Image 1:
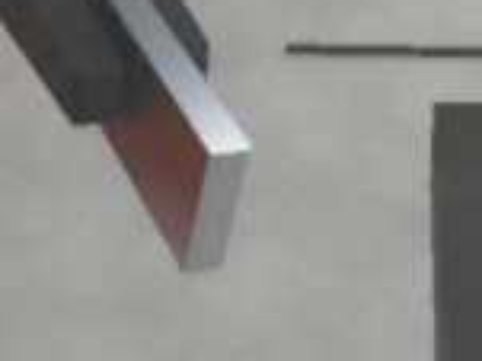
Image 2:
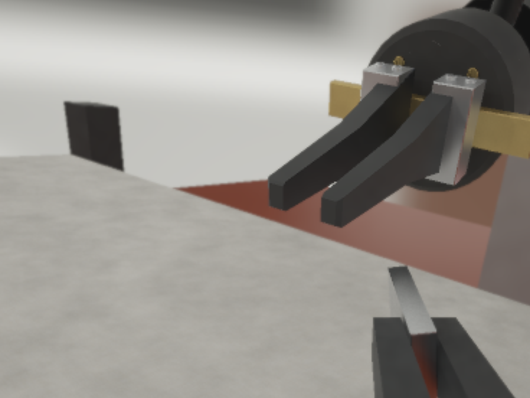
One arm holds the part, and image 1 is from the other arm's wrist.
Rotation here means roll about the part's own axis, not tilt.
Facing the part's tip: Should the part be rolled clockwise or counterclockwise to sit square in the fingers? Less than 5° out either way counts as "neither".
counterclockwise
